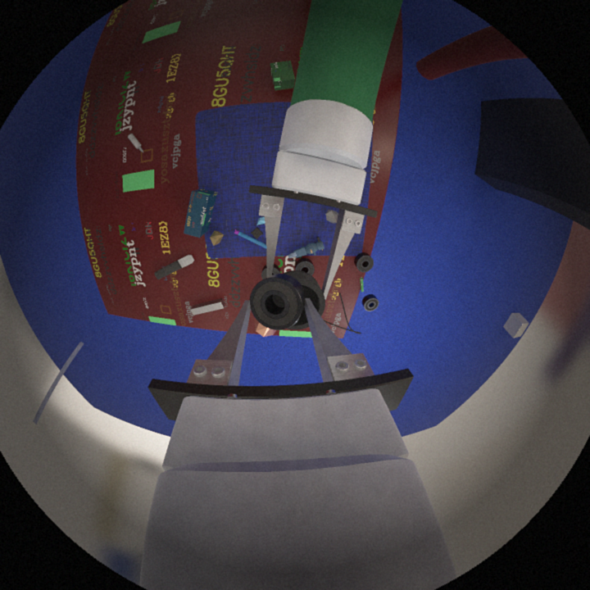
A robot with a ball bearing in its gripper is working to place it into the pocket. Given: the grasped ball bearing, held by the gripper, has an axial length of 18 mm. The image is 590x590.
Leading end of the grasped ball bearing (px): (281, 298)
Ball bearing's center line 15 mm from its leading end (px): (276, 303)
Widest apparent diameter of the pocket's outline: 46 px
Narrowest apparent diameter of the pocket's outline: 40 px
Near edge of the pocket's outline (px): (294, 285)
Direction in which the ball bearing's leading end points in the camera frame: [0.22, -0.22, 0.95]
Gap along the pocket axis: 8.6 mm
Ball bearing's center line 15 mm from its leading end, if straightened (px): (282, 307)
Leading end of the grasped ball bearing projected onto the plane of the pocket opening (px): (281, 293)
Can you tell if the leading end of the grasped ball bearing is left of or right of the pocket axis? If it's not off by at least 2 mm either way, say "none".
Left
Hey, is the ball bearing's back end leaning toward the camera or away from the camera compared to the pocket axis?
Toward
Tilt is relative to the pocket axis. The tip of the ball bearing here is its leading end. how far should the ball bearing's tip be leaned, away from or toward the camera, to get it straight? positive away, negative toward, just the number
-13°
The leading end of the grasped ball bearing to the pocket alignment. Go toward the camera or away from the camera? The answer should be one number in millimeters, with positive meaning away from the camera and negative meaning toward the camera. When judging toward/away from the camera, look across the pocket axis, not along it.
13.7
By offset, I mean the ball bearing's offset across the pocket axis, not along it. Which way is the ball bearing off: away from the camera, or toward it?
toward
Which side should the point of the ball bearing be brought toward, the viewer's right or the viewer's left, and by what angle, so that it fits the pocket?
The viewer's left, 16°
